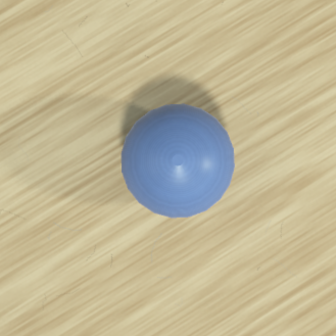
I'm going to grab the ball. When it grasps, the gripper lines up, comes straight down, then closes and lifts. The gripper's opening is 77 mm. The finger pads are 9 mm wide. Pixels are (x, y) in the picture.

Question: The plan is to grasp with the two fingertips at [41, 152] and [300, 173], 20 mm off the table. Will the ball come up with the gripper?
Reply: Yes.
